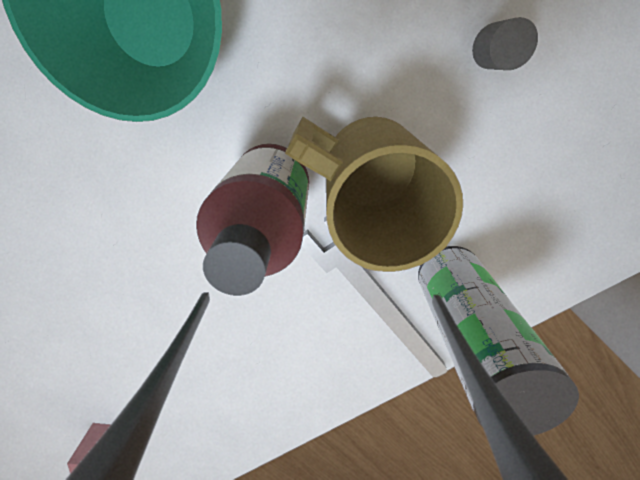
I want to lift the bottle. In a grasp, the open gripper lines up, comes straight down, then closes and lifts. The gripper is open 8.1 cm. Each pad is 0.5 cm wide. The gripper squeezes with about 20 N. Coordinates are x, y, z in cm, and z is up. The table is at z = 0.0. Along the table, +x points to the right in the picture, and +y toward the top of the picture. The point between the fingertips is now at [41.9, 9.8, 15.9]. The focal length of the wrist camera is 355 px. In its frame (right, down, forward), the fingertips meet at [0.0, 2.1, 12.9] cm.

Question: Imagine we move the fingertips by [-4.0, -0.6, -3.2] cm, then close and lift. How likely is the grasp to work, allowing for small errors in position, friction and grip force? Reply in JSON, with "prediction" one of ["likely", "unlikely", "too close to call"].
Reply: {"prediction": "too close to call"}

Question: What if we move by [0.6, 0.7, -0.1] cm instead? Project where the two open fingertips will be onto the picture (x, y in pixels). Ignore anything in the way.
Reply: [223, 277] and [450, 280]

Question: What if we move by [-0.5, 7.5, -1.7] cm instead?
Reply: [175, 65] and [436, 67]

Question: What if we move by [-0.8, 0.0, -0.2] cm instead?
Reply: [190, 293] and [410, 295]

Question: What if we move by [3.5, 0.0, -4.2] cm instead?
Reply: [310, 243] and [483, 244]

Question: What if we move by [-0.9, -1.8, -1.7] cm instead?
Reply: [205, 308] and [393, 310]

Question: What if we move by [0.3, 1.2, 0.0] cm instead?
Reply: [214, 268] and [446, 271]

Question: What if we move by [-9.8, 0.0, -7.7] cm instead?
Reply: [73, 213] and [218, 215]

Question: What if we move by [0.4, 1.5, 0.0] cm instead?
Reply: [215, 260] and [450, 262]
